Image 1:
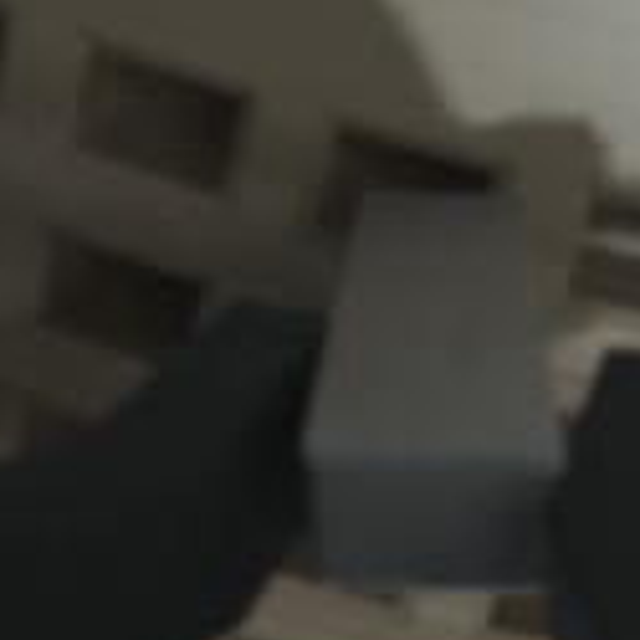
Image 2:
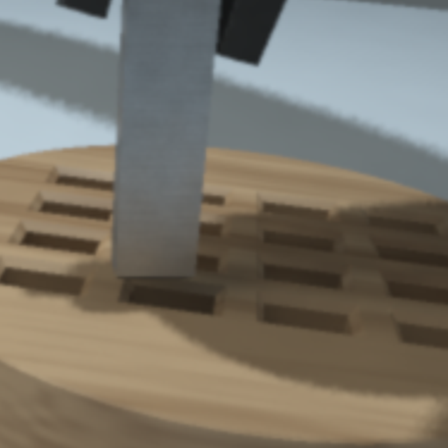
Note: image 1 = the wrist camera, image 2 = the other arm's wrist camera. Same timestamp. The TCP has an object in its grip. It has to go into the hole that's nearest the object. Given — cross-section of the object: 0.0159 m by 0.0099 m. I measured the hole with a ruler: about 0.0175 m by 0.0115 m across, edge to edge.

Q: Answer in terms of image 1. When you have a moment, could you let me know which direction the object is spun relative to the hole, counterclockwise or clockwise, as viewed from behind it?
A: Counterclockwise
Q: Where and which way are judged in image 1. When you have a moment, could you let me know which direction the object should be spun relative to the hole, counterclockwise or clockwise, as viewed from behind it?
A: Clockwise
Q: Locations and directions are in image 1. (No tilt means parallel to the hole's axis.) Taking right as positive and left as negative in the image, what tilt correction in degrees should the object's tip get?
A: 3°
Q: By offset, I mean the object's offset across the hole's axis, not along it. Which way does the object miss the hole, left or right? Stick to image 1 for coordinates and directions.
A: right
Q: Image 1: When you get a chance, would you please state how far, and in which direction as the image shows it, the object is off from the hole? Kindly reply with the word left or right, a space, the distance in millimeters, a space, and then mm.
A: right 5.1 mm
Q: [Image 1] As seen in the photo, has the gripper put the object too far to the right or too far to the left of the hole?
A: It has put it too far to the right.
